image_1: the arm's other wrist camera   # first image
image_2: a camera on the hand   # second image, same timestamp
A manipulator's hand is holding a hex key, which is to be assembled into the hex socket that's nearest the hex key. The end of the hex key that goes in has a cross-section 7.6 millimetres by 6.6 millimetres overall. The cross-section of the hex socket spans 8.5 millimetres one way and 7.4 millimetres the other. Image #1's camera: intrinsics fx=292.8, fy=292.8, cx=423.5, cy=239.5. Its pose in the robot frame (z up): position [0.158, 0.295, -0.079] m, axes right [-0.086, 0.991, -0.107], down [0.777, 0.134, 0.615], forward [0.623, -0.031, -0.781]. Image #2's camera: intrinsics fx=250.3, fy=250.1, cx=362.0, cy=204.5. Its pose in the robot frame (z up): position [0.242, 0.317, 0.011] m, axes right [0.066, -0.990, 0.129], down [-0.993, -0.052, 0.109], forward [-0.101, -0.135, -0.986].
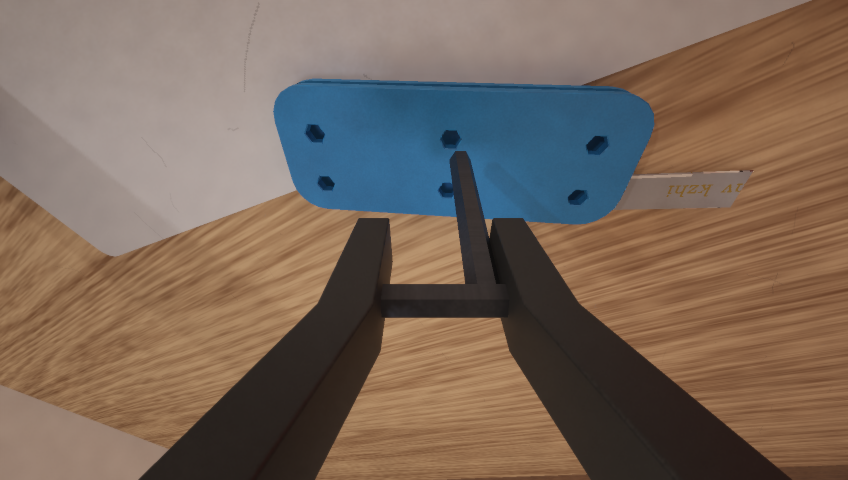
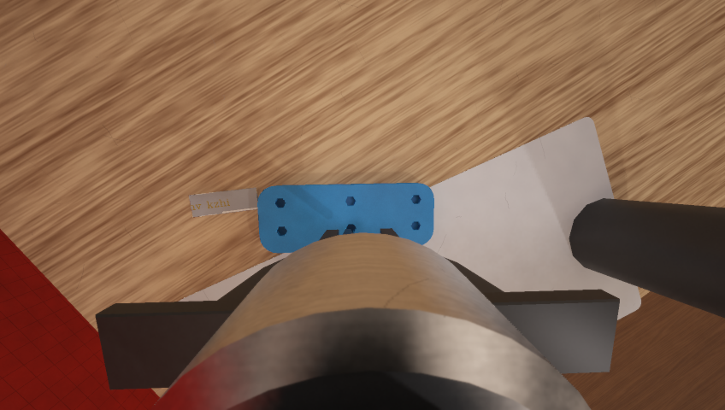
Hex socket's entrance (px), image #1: (450, 139)
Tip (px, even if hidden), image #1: (459, 159)
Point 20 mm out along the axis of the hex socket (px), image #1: (448, 159)
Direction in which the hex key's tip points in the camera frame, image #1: [0.00, -0.69, 0.73]
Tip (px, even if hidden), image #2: (348, 233)
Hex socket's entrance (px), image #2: (351, 228)
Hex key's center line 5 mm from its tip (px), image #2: (347, 233)
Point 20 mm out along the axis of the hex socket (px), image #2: (353, 233)
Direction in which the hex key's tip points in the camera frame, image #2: [-0.02, -0.02, 1.00]
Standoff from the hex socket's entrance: 18.6 mm
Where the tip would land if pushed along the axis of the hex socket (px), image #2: (346, 228)
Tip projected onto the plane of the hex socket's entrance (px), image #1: (460, 141)
